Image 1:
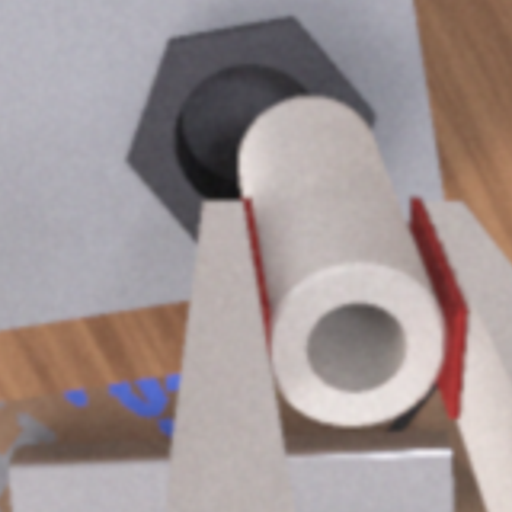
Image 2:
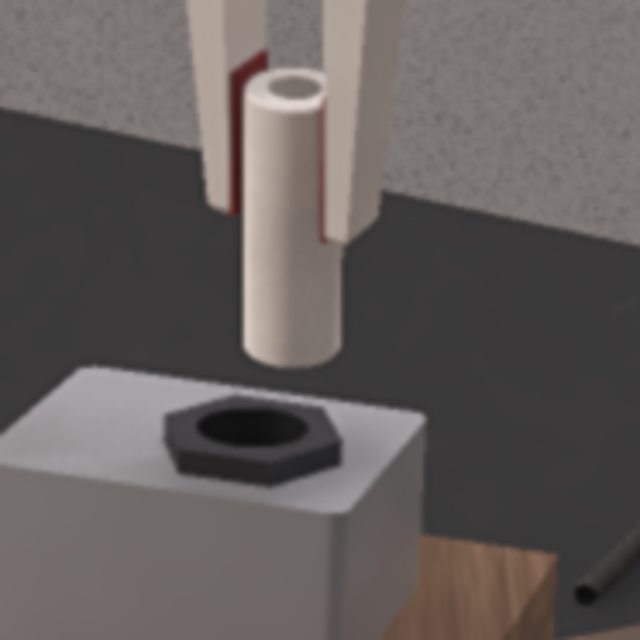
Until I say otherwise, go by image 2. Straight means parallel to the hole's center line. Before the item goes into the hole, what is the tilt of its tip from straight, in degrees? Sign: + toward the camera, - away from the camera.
-10°
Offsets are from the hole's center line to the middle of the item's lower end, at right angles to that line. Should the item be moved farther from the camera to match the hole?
Yes
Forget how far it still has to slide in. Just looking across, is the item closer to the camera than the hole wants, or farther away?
closer
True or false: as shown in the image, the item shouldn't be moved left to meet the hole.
False
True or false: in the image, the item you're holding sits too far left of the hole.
False
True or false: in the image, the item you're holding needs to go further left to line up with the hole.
True
